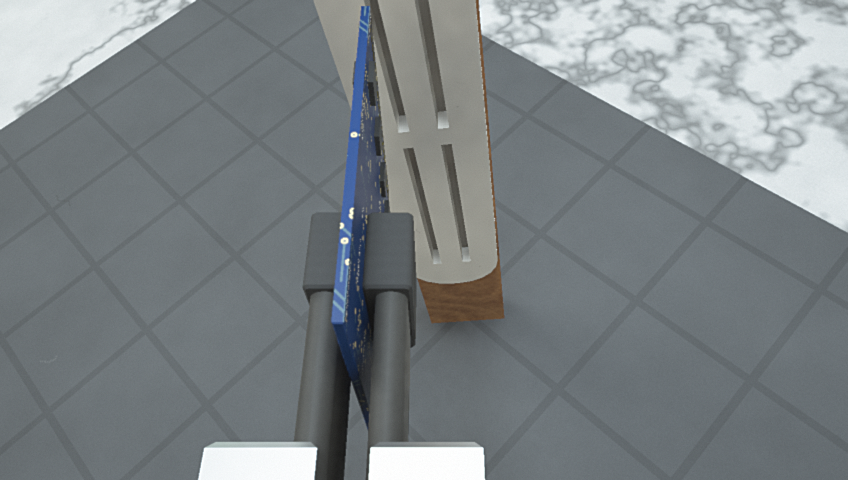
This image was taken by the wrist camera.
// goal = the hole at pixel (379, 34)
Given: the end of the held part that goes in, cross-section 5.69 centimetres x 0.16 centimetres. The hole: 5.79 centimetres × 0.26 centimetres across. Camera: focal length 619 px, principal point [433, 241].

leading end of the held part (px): [377, 116]
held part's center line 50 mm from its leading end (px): [364, 326]
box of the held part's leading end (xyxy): [361, 9, 389, 191]
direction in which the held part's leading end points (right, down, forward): [0.00, -0.85, 0.53]
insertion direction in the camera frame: [-0.01, -0.85, 0.53]
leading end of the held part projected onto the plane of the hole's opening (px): [378, 99]
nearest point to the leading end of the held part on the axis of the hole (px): [378, 52]
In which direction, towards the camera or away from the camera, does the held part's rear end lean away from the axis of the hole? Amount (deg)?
away, 0.1°
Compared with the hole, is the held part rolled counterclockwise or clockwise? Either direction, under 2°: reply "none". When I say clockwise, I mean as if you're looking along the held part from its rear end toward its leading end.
clockwise
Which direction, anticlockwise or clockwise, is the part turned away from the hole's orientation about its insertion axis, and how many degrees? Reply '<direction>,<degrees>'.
clockwise,7.5
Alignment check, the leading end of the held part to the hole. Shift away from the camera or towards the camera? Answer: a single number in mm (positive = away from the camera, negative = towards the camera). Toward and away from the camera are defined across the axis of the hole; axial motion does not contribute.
-18
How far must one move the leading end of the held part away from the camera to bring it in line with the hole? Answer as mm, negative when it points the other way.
-18
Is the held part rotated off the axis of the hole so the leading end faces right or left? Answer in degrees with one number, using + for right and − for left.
0.7
